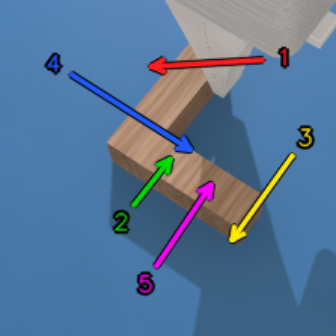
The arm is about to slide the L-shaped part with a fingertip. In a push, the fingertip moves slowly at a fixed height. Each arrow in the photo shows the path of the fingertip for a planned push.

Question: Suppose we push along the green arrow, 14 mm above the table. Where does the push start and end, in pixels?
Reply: From [133, 205] to [170, 159]

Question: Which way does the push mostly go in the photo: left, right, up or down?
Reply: up

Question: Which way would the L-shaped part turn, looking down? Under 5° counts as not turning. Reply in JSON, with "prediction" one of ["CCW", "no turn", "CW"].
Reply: {"prediction": "no turn"}
